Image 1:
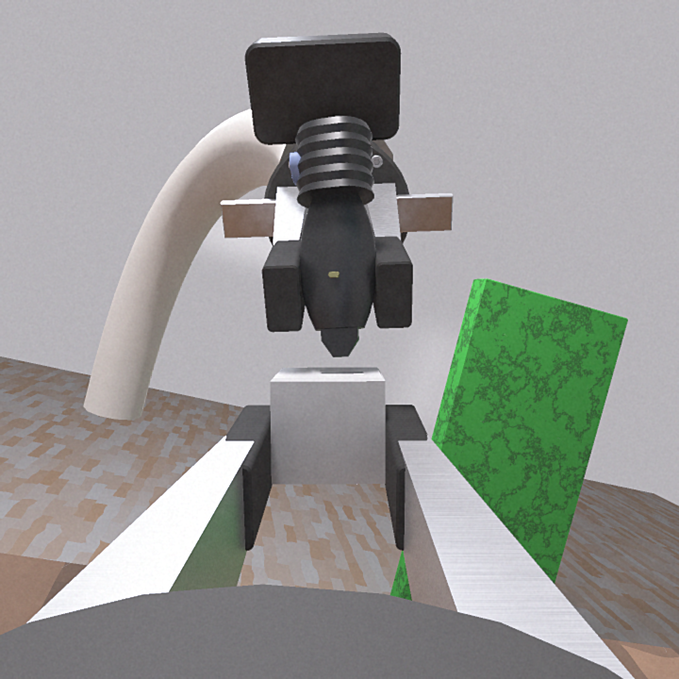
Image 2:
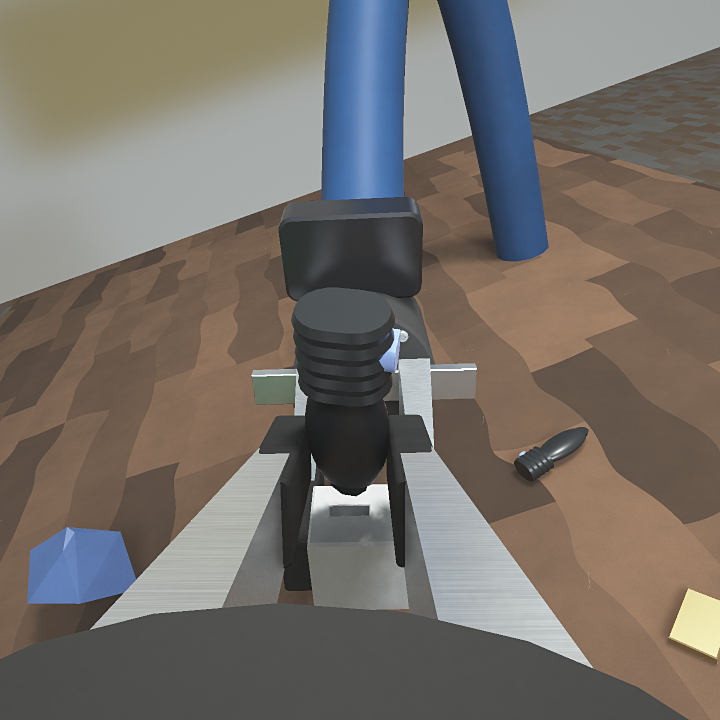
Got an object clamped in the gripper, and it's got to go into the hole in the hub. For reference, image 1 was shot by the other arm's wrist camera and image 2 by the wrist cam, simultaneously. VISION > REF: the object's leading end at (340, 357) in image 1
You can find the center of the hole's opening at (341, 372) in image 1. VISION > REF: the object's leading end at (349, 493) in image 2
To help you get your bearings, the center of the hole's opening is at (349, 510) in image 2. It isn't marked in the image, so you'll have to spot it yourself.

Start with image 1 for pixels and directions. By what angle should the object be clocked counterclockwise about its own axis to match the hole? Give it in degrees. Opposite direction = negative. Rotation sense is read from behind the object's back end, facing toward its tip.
11

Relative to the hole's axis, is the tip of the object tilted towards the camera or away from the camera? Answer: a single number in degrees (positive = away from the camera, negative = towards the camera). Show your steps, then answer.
If it were straight, the object would be seen about 84° from end-on
It's seen about 95° from end-on
Its back end leans 95 - 84 = 11° away from the camera, so its tip points towards the camera
=> -11

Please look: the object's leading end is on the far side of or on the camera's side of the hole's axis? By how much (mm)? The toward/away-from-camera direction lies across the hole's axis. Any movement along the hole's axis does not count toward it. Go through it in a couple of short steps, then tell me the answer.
Image 1: tip at (340, 357), hole at (341, 372)
Image 2: tip at (349, 493), hole at (349, 510)
Let g be the gap along the axis, d the offset away from image 1's camera, and s the offset to the right in image 1
s ≈ -0.3 mm
In image 1 it looks 3.8 mm out along the axis: 0.99 g + 0.13 d = 3.8
In image 2 it looks 4.0 mm out along the axis: 0.7 g - 0.71 d + 0.05 s = 4.0
Solving: g = 4.1 mm, d = -1.7 mm
=> Camera's side, 1.7 mm

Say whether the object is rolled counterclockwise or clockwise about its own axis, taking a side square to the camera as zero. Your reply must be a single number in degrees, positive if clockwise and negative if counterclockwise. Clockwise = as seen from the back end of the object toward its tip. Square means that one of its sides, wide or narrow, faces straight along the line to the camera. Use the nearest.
11

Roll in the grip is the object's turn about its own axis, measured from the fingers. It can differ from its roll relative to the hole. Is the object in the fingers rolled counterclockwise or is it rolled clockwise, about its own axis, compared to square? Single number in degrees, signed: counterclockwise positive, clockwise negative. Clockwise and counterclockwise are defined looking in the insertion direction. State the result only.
-11

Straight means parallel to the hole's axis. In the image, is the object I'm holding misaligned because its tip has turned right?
Yes
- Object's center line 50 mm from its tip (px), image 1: (334, 164)
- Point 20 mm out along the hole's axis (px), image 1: (341, 292)
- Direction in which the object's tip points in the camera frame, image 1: [0.03, 0.99, -0.12]
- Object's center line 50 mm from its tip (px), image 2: (344, 345)
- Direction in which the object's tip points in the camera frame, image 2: [0.01, 0.75, 0.66]
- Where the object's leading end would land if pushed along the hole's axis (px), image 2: (350, 505)
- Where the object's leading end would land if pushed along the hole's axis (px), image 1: (340, 373)

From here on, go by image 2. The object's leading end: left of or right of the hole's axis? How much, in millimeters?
Right, 0.4 mm

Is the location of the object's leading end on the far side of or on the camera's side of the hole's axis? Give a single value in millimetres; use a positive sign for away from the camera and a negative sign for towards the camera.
1.6

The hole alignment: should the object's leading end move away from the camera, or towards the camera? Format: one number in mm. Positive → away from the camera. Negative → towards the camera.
-1.6
